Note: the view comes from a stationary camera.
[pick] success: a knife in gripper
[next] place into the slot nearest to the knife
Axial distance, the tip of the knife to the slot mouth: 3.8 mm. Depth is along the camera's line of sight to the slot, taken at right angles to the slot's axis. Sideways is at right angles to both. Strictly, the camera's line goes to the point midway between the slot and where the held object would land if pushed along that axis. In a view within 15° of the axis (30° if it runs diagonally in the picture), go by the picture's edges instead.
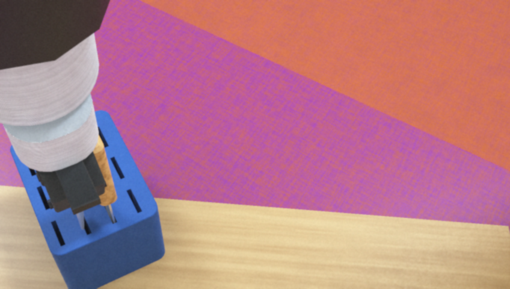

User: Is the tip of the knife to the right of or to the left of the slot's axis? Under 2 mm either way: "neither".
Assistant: neither
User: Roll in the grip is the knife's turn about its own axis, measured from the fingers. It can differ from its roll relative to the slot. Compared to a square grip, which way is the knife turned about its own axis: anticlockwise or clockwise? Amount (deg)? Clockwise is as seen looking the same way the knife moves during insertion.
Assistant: 20.3° clockwise
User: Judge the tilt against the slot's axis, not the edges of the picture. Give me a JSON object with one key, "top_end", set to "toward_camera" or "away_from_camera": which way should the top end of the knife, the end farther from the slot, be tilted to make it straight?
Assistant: {"top_end": "away_from_camera"}
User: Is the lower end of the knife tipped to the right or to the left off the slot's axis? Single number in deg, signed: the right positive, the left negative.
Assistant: -0.9
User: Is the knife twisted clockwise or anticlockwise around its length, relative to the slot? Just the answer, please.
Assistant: Clockwise
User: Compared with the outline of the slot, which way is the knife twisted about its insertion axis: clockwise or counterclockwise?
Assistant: It's twisted clockwise.
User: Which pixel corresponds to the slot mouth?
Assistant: (84, 222)
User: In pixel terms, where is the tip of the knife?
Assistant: (83, 220)
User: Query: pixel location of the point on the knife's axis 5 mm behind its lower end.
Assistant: (82, 217)
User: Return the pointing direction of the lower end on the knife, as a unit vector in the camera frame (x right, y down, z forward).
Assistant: [-0.11, 0.47, 0.87]
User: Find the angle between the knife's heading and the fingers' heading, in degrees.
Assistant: 0.0
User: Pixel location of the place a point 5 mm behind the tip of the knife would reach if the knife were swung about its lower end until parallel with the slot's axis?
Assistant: (82, 216)
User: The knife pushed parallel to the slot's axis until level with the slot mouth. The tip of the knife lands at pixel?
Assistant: (84, 223)
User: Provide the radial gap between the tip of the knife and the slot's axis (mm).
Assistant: 0.9
